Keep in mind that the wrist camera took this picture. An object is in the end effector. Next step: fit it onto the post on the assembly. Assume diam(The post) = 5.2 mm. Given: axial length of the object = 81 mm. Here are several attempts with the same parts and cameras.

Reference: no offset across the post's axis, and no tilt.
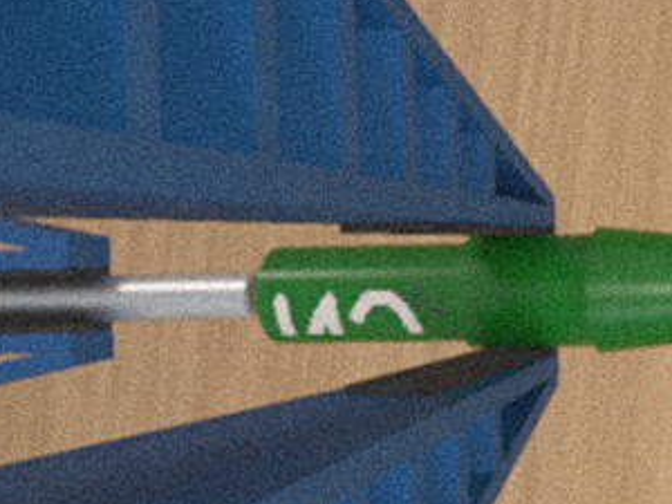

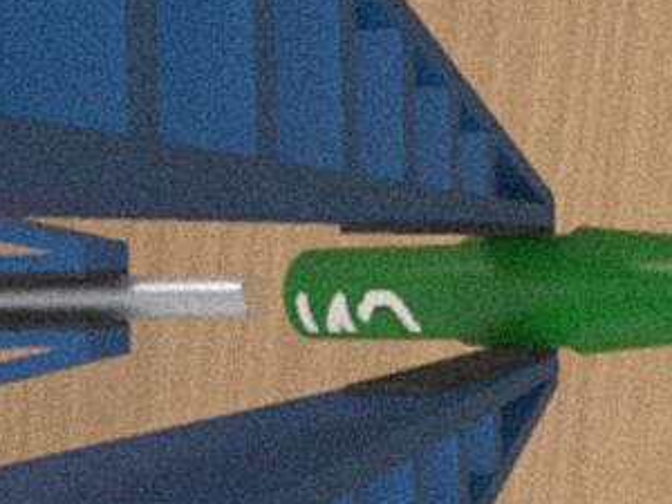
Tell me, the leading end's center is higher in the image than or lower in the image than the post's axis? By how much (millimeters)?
0 mm

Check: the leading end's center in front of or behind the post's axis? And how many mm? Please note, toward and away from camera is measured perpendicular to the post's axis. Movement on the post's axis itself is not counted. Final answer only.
in front, 1 mm

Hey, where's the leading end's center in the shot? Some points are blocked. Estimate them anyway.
(314, 293)

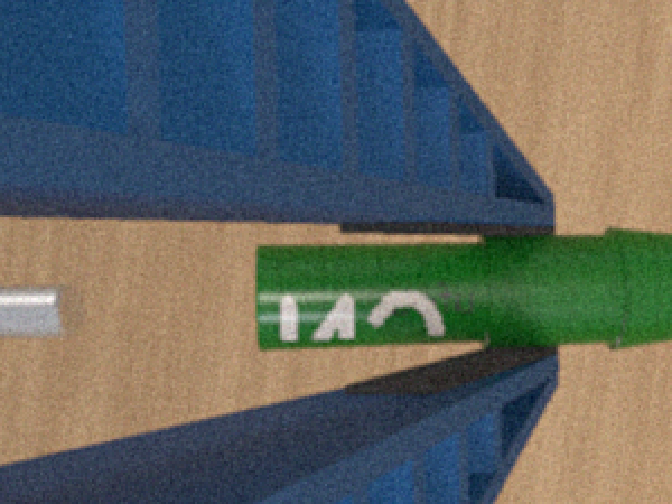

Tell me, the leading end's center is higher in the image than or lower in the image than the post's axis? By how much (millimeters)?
higher, 1 mm

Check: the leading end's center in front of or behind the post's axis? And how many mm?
behind, 1 mm

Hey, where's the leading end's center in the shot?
(256, 298)

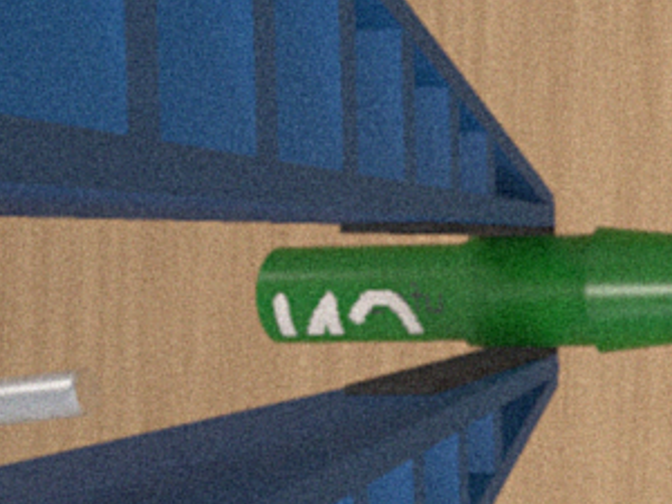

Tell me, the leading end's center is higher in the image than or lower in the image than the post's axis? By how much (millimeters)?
higher, 8 mm

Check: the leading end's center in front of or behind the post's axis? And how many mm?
behind, 3 mm

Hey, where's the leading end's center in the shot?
(278, 295)

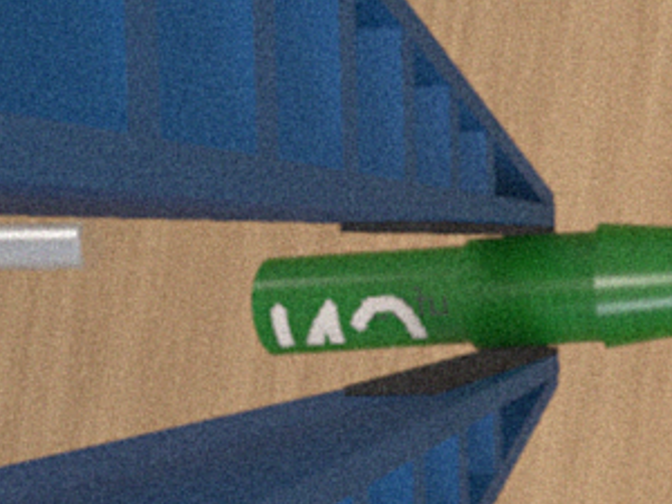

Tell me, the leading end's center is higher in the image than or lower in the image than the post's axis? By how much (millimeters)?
lower, 7 mm

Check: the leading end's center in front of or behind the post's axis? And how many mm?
0 mm

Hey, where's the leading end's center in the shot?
(271, 306)

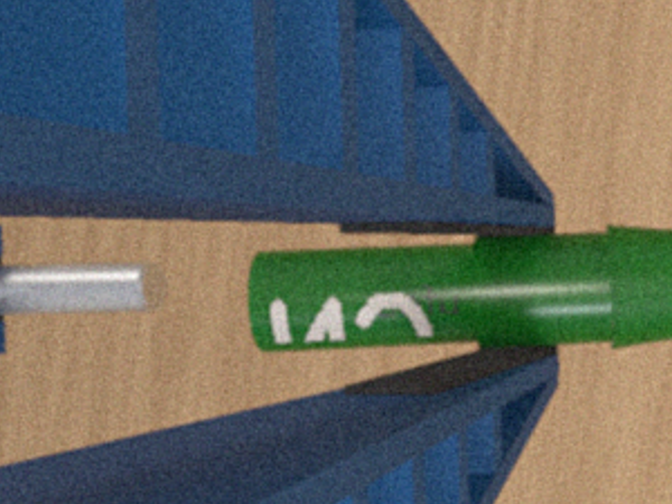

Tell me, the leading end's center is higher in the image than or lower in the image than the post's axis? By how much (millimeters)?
lower, 2 mm

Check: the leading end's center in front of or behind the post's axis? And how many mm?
0 mm

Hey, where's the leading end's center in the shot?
(259, 302)
